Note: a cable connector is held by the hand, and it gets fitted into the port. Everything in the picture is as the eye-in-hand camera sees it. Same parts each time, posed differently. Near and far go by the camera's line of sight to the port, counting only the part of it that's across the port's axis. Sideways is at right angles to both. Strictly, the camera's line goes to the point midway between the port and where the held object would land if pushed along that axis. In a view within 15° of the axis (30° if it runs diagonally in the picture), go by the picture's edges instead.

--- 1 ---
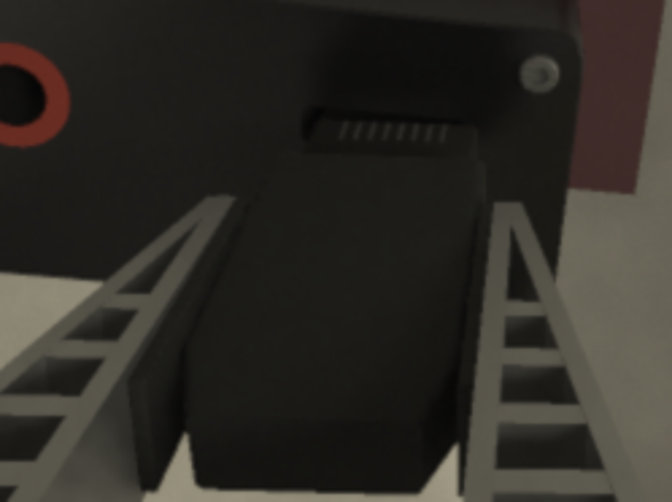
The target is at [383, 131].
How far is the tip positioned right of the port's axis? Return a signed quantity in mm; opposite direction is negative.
1.8
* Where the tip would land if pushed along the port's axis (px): [398, 133]

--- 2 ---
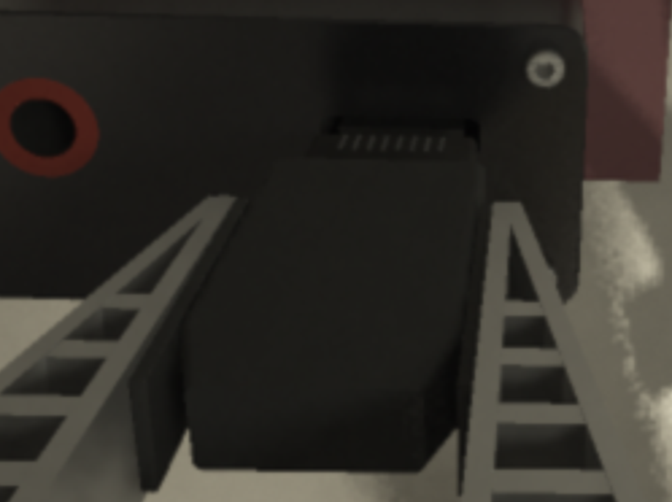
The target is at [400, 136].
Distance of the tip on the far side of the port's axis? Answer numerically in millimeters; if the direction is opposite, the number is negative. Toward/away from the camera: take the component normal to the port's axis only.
0.0
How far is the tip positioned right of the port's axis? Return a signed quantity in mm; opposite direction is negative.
0.0
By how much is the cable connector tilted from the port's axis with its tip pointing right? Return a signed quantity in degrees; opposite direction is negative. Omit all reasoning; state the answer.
0.0
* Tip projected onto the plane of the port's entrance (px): [400, 136]

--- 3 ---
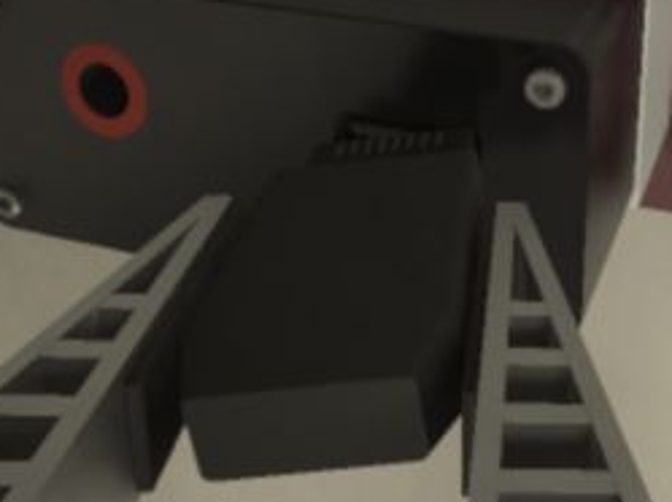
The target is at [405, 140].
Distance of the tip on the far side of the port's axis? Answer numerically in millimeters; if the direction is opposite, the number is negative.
0.2
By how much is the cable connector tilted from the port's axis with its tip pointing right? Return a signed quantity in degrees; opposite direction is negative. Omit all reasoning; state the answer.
-12.7
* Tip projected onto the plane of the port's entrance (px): [405, 141]

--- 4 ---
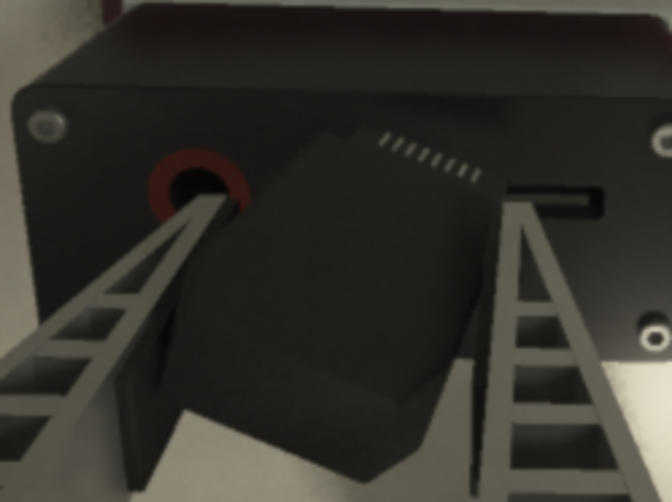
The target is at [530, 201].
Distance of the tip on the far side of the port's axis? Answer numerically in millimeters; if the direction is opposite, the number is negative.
-8.8
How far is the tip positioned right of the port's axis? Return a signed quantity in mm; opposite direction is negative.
-13.8
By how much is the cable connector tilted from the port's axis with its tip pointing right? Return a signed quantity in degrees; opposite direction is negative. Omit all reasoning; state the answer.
8.7
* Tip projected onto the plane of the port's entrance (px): [437, 131]
